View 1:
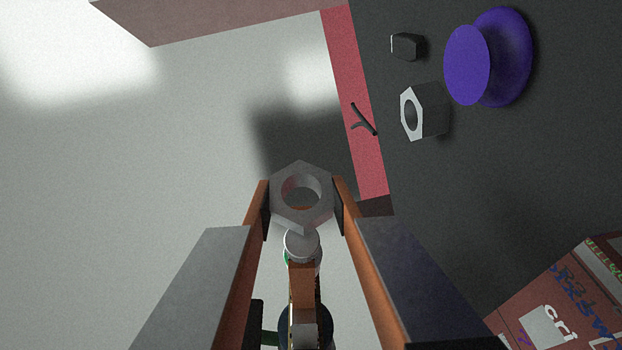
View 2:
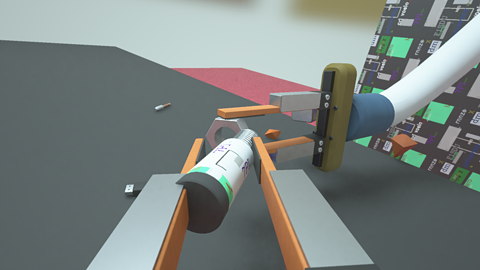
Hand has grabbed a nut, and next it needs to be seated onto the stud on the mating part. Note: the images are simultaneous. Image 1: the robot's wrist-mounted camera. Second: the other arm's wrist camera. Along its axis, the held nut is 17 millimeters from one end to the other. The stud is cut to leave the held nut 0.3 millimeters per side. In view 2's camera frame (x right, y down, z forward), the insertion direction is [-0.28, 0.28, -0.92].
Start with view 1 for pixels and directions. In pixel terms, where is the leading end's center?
[301, 203]
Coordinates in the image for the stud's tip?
[301, 239]
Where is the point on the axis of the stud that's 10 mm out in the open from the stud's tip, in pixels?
[301, 234]
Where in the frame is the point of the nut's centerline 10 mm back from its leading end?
[301, 196]
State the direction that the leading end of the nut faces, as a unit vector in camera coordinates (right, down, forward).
[-0.01, 0.46, 0.89]
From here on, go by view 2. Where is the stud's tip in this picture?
[247, 140]
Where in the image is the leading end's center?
[225, 138]
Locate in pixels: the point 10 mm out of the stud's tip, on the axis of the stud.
[250, 137]
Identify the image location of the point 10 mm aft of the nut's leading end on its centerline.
[229, 135]
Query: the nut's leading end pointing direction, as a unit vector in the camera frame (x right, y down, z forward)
[-0.28, 0.28, -0.92]
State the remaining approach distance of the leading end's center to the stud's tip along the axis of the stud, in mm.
2 mm
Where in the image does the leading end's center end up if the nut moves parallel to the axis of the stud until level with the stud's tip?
[224, 139]
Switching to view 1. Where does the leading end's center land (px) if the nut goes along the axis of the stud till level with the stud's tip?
[302, 204]
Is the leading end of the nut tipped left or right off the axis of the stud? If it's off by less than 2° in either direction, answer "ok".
ok
